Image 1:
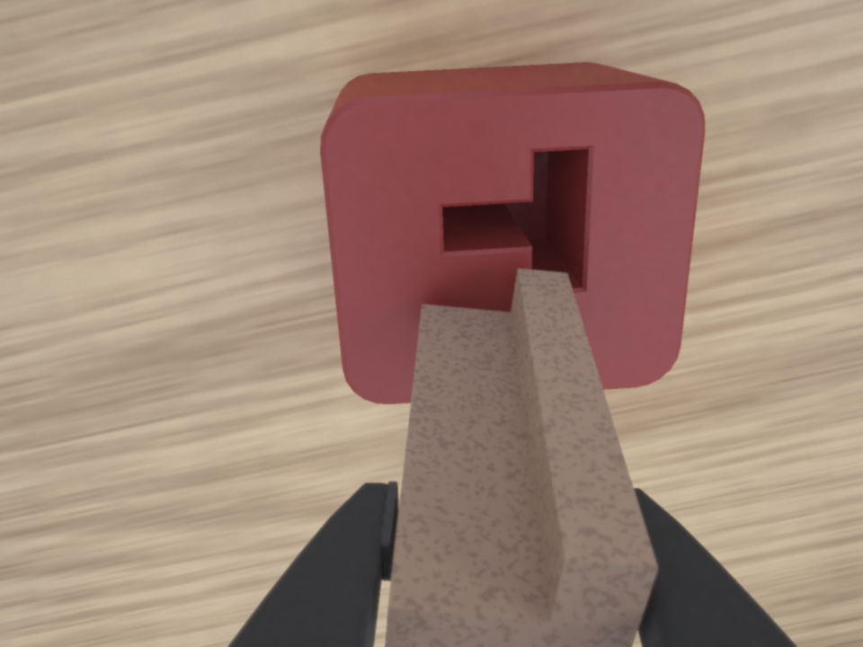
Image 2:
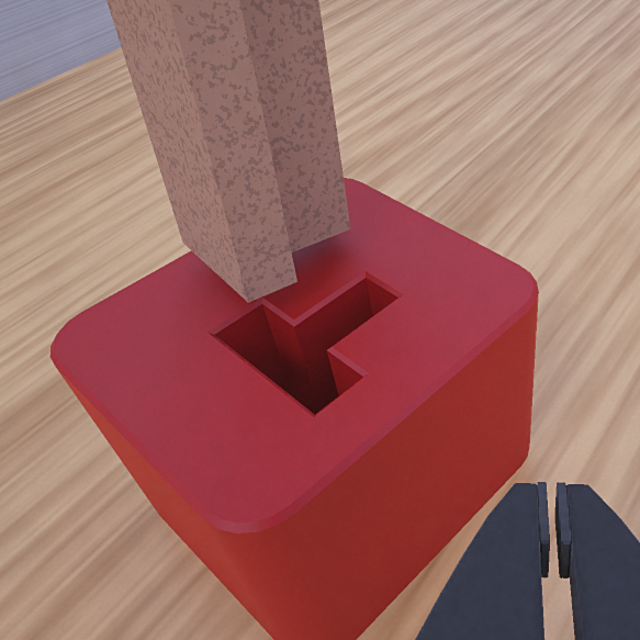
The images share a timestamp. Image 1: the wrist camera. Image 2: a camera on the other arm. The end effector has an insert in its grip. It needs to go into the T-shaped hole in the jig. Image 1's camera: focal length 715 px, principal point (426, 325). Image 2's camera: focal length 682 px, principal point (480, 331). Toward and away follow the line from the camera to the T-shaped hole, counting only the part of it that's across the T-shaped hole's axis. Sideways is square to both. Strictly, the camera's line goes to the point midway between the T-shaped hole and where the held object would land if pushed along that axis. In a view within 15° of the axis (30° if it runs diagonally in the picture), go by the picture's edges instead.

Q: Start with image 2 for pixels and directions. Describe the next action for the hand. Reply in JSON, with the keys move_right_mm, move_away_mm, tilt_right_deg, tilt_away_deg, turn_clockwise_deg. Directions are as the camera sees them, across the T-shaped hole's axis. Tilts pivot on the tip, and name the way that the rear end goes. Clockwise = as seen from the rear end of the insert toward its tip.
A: {"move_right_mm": 5.2, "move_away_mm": -25.5, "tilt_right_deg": -3, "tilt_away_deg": -7, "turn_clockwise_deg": -7}
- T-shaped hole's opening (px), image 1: (515, 226)
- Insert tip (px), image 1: (487, 328)
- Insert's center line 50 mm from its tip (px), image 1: (495, 452)
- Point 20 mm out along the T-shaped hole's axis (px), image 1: (530, 251)
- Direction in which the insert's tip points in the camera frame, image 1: [0.05, -0.48, 0.88]
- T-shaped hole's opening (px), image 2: (324, 324)
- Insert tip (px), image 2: (280, 245)
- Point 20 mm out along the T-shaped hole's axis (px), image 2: (307, 257)
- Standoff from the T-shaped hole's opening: 6.0 mm
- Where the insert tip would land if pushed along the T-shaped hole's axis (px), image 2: (285, 263)
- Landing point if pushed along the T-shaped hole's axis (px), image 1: (484, 319)

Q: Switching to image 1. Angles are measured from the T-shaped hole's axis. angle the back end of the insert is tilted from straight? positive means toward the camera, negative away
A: -2°

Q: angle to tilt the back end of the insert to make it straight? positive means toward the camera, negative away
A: +2°

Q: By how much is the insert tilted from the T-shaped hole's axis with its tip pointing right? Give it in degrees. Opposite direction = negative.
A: 7
